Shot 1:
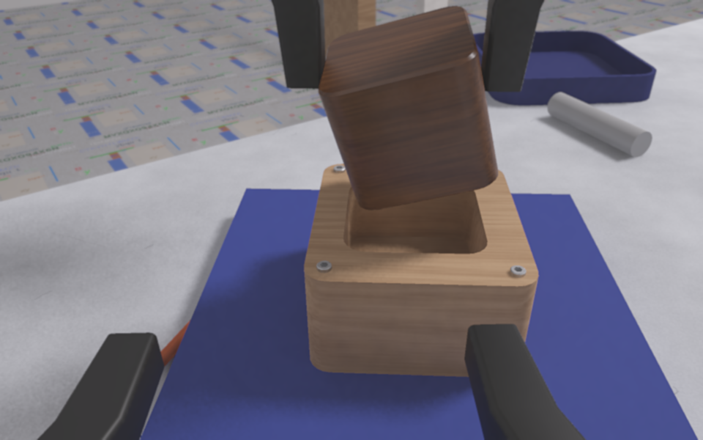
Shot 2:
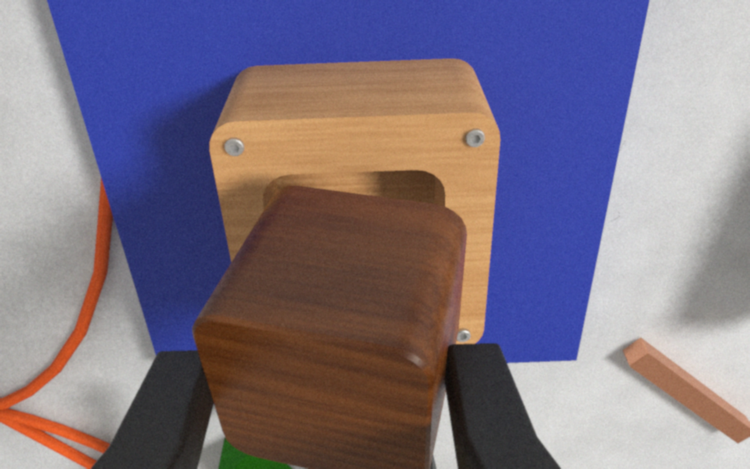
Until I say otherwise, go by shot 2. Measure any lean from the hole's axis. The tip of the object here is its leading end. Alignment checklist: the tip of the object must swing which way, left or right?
left

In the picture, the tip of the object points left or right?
right

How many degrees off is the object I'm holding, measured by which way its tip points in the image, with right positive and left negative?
16°

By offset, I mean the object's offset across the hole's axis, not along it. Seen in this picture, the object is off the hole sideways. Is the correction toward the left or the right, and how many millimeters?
Toward the left, 2.6 mm

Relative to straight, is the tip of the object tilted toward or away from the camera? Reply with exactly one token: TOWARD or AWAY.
TOWARD

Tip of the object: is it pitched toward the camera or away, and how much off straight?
Toward, 6°

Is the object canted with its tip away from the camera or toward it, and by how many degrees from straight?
Tip toward the camera, 6°

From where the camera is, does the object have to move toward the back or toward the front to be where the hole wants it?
back

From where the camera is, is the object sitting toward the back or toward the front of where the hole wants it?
front
